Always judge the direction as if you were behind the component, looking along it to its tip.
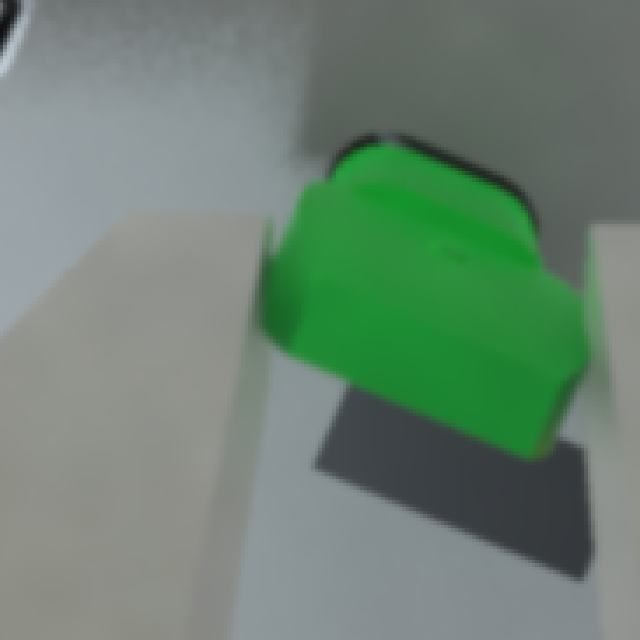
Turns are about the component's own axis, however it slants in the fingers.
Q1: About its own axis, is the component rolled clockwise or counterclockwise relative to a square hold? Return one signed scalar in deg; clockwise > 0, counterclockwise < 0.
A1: 21.6
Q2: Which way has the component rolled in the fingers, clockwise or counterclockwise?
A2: Clockwise
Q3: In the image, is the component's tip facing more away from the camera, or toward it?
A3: Away
